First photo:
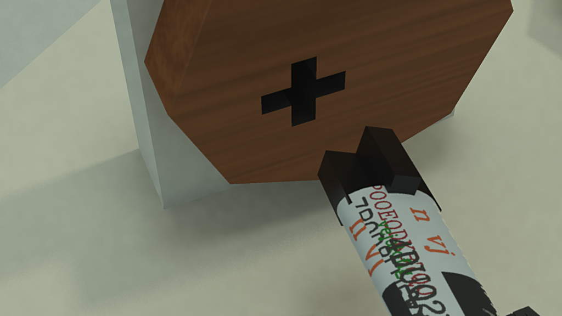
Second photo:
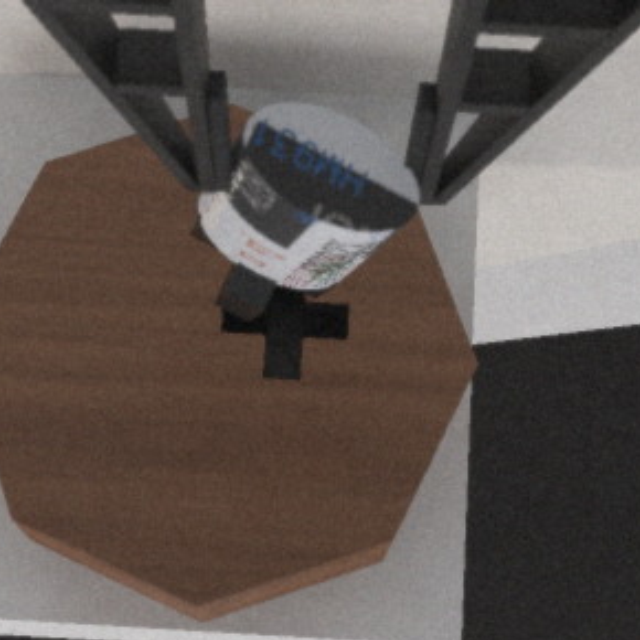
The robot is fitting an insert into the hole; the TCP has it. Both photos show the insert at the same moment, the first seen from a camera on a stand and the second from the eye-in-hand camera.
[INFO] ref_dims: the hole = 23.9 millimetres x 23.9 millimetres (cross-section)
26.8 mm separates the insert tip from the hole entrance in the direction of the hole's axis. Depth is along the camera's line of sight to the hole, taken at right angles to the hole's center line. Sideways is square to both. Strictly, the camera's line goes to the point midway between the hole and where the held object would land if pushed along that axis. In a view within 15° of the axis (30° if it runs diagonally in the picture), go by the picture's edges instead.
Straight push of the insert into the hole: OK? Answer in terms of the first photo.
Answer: No. Swing the insert's rear end 16° farther from the camera, pivoting on its tip. Twist it 21° counterclockwise, as seen from its rear end. Shift the insert 4 mm left and 4 mm closer to the camera. Then slide it straight in.

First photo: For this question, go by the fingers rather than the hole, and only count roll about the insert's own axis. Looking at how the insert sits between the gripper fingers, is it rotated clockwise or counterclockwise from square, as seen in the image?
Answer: Clockwise

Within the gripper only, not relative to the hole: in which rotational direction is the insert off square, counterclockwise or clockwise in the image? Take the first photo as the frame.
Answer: Clockwise

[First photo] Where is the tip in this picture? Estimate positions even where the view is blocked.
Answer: (363, 165)

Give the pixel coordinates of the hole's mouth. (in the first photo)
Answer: (303, 92)

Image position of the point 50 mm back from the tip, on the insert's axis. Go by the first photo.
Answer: (436, 300)

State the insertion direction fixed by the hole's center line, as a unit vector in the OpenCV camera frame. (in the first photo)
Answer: [-0.38, -0.71, 0.60]

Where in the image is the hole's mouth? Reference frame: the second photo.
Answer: (285, 318)

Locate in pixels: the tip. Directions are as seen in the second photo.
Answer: (260, 250)

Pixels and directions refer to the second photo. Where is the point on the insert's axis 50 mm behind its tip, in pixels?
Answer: (303, 200)

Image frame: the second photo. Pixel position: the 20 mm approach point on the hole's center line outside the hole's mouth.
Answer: (287, 278)

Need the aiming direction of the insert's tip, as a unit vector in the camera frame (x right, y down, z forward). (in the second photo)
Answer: [-0.13, -0.10, 0.99]

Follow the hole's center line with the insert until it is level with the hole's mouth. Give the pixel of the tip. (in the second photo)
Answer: (260, 306)

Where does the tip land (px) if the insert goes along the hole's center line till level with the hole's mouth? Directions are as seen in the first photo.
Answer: (320, 93)
